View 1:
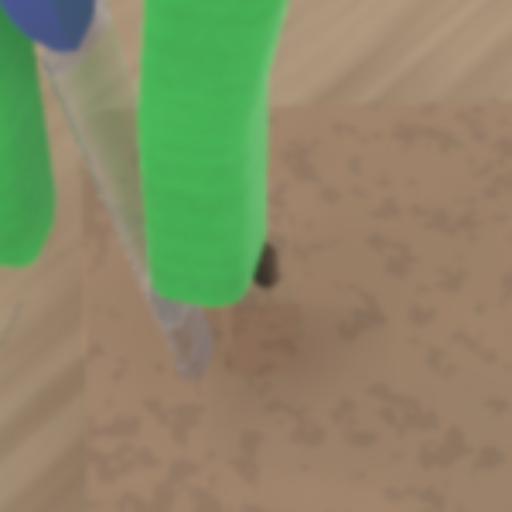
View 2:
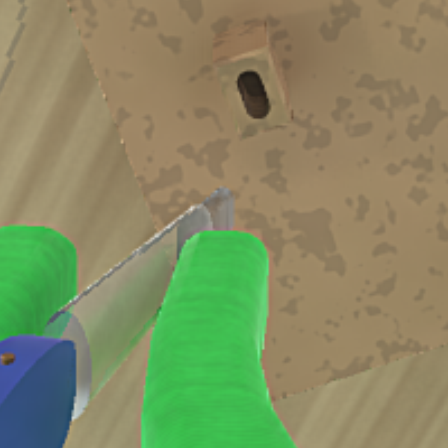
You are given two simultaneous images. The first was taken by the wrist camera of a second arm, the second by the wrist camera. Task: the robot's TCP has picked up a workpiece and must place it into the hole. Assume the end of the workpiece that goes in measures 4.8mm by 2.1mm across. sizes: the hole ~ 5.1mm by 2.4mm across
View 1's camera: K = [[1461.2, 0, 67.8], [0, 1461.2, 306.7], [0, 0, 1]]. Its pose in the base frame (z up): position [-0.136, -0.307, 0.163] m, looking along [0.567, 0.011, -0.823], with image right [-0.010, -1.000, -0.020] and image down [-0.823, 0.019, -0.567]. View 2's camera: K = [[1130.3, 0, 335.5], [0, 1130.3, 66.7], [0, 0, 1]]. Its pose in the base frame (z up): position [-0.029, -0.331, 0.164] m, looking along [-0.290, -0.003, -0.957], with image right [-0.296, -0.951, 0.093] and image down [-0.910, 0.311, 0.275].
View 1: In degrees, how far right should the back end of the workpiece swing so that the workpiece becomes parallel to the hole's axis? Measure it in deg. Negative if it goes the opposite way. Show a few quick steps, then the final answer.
Tip at (198, 360)
30 mm back along its center line: (94, 84)
If it were straight, that would be at (222, 118)
The difference has a component of 134.7 px left
At about 14.65 px/mm, that's 134.7 / 14.65 = 9.2 mm
Its back end leans asin(9.2 / 30) = 18° that way, so its tip points right
Final answer: 18

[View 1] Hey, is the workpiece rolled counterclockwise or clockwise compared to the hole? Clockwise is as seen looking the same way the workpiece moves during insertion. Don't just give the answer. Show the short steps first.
Across its tip, its midline runs from (186, 359) to (210, 361)
Matched to the hole, that would run from (185, 362) to (210, 357)
So it's rolled about 19° clockwise
Final answer: Clockwise

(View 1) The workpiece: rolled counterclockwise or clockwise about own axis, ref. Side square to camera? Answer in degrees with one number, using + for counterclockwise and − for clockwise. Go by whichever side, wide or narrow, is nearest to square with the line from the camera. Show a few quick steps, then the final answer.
Across its tip, its midline runs from (186, 359) to (210, 361)
Square to the camera, that would run from (186, 364) to (210, 355)
So it's rolled about 31° clockwise
Final answer: -31

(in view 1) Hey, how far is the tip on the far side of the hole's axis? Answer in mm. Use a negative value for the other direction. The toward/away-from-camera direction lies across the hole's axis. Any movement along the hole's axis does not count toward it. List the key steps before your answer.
View 1: tip at (198, 360), hole at (264, 264)
View 2: tip at (224, 209), hole at (253, 94)
Let g be the gap along the axis, d the offset away from view 1's camera, and s the offset to the right in view 1
s ≈ -4.6 mm
In view 1 it looks -8.7 mm out along the axis: 0.6 g + 0.8 d + 0.02 s = -8.7
In view 2 it looks 11.1 mm out along the axis: 0.3 g - 0.95 d - 0.07 s = 11.1
Solving: g = 0.5 mm, d = -11.2 mm
Final answer: -11.2

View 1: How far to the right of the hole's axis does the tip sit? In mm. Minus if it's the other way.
-4.6

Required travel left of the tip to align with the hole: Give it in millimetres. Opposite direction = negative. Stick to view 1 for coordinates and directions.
-4.6

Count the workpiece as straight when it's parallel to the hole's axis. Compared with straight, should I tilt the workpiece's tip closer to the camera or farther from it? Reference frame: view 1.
Farther from the camera.

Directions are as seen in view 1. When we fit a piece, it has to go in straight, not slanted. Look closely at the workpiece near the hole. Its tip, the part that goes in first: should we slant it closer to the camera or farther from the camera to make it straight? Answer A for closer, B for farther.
B

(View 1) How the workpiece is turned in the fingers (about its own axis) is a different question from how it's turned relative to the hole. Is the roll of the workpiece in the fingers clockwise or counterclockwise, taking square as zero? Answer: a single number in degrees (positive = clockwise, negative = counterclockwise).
0
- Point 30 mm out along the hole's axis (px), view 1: (302, 14)
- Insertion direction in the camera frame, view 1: [0.02, 0.57, 0.82]
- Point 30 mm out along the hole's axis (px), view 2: (263, 220)
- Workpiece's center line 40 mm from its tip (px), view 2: (25, 405)
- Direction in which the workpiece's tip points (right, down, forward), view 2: [0.23, -0.20, 0.95]
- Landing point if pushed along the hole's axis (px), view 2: (224, 207)
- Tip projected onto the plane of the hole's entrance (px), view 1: (197, 363)
